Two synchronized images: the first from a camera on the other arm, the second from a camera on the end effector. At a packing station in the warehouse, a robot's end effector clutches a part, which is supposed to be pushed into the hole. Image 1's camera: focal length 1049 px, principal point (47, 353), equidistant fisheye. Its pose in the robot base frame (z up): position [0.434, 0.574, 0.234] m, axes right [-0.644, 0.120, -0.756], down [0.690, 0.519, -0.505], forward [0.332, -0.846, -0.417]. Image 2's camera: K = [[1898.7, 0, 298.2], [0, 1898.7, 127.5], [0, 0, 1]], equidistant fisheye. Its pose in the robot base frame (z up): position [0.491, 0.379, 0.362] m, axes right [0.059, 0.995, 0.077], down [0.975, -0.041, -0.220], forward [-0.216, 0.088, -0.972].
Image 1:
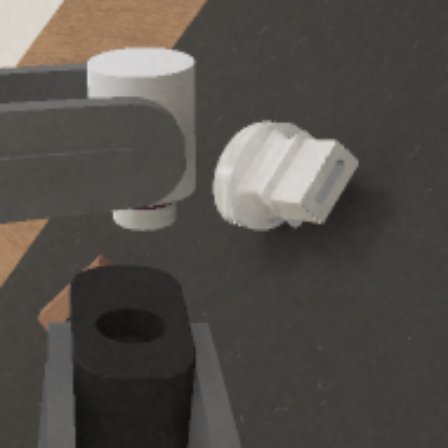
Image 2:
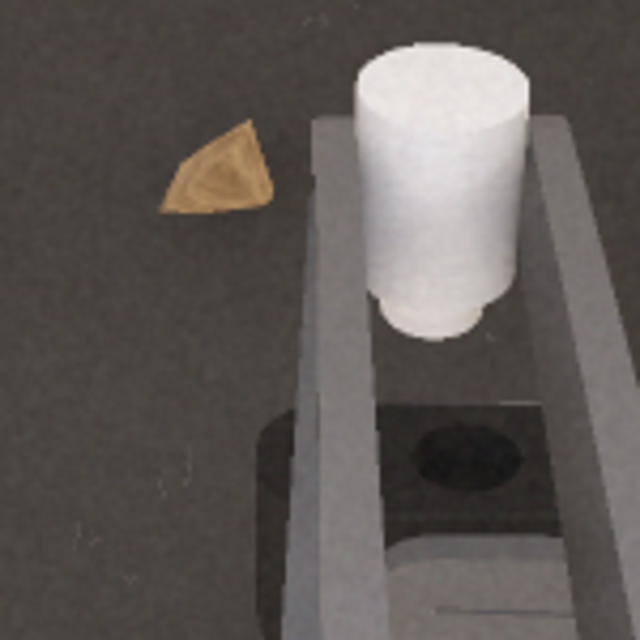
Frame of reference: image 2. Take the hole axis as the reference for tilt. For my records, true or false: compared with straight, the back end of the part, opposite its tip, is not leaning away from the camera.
True
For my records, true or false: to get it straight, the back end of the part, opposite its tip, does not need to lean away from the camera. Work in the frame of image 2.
False
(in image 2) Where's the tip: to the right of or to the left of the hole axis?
left
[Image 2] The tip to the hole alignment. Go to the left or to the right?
right
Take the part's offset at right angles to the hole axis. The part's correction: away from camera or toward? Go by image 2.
Toward the camera.
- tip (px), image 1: (145, 217)
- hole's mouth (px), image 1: (131, 325)
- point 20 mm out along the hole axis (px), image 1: (135, 223)
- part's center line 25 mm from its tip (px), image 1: (141, 79)
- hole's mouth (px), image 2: (466, 457)
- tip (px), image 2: (431, 308)
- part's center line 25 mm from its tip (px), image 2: (442, 112)
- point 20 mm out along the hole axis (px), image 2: (476, 311)
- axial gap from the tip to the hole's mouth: 18.9 mm
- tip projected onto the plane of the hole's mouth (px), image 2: (424, 446)
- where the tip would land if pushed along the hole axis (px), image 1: (140, 312)
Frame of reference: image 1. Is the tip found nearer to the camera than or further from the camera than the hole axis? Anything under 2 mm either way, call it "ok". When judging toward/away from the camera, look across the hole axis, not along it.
further
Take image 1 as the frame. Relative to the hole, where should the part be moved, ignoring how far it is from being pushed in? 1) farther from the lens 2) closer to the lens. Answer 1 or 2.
2
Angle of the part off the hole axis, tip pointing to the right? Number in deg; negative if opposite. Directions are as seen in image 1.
+4
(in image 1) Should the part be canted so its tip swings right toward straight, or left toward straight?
Left
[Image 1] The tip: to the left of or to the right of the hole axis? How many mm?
right, 1.6 mm
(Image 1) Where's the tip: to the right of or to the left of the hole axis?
right
